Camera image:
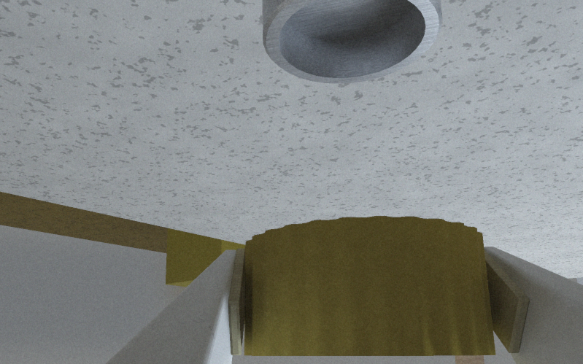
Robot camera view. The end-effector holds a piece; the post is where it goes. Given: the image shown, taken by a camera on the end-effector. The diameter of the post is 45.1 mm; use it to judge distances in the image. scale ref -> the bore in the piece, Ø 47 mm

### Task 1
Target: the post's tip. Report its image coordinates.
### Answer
[350, 40]
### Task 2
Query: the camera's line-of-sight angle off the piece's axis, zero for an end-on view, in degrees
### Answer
78°
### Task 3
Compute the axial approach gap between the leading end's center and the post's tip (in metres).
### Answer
0.054 m
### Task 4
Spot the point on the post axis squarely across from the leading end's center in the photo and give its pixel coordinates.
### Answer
[361, 245]
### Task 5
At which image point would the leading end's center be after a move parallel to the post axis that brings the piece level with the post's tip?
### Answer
[348, 40]
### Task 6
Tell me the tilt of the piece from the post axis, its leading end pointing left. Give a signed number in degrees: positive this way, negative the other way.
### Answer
0
